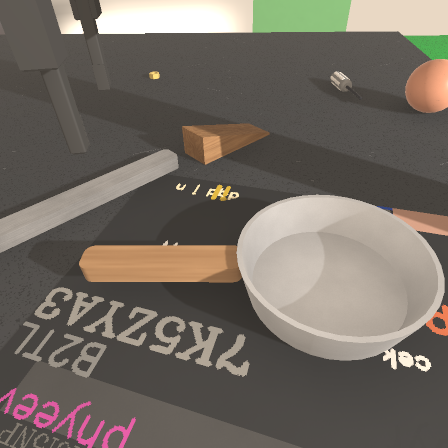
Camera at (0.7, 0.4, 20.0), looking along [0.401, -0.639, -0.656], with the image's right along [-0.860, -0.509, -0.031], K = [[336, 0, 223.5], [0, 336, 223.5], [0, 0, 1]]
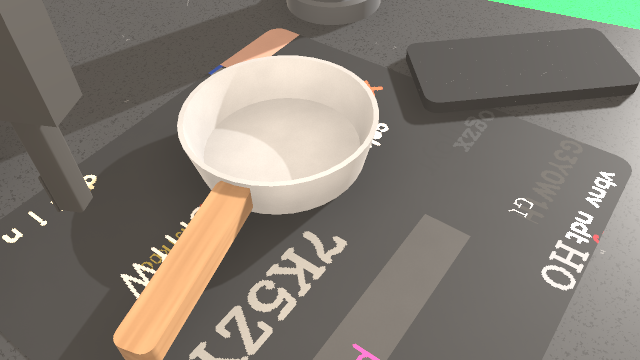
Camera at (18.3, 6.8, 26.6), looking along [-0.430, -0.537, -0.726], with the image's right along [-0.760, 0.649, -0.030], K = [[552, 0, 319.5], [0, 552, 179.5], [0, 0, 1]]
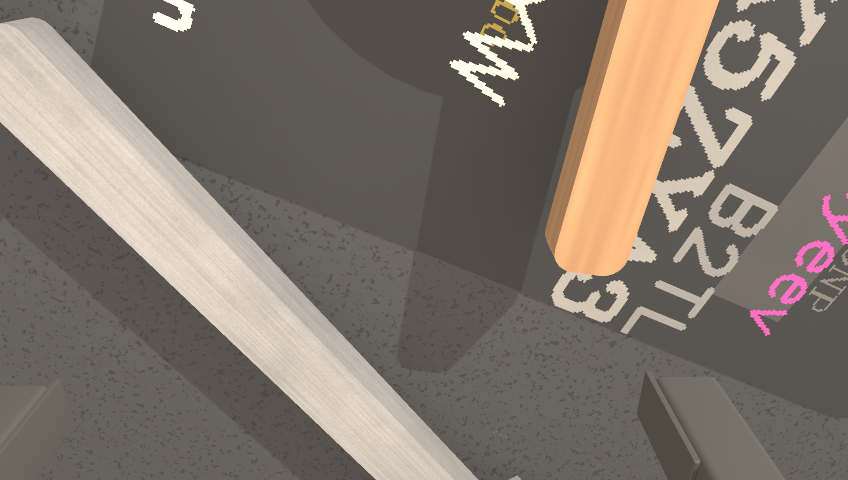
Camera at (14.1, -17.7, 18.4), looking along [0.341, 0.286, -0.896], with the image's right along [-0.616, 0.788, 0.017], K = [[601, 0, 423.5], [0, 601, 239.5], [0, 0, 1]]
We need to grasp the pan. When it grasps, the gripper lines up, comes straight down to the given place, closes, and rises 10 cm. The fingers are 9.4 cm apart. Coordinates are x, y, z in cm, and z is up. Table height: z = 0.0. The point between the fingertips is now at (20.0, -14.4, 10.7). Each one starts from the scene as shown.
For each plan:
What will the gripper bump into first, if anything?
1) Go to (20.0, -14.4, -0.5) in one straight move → The pan
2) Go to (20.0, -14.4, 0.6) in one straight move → The pan
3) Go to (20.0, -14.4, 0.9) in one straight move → The pan
